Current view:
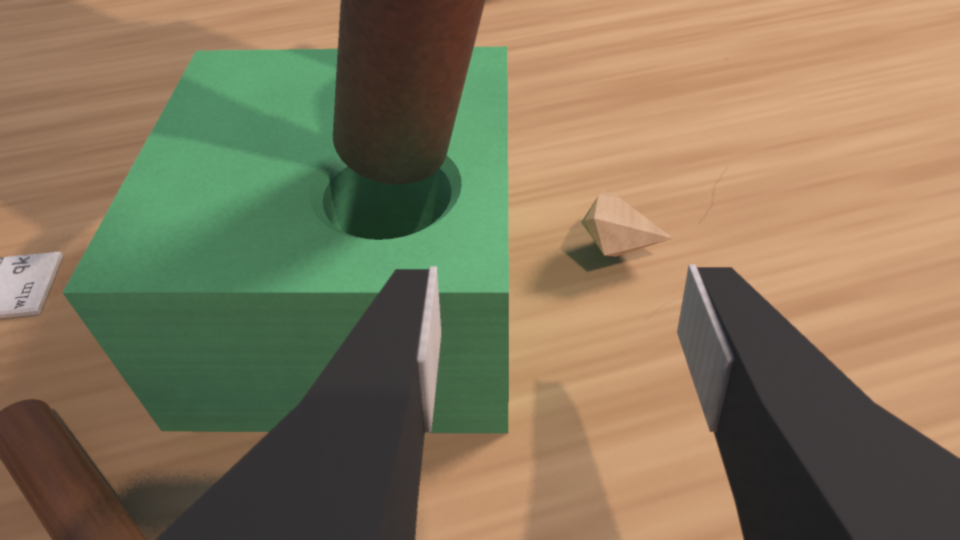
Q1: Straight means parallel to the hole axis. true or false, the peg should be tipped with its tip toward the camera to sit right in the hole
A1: true
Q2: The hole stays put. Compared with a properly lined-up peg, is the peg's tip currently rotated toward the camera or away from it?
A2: The tip is rotated 10° away from the camera.
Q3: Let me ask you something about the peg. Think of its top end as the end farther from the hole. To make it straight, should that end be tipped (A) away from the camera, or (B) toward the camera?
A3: A
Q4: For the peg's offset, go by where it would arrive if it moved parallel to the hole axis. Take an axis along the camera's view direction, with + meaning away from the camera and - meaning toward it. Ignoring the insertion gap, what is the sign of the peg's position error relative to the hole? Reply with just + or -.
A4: +
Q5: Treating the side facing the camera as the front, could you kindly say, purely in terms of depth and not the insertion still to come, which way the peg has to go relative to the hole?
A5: Toward the front
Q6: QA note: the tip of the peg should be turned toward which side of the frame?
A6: Right
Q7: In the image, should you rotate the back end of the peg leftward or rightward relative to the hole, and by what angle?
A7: Leftward, 12°
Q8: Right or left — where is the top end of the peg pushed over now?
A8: It is pushed over to the right.
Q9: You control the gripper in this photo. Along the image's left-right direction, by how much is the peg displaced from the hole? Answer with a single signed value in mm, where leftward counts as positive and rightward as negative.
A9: -2.2 mm
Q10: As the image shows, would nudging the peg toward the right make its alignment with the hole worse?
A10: Yes
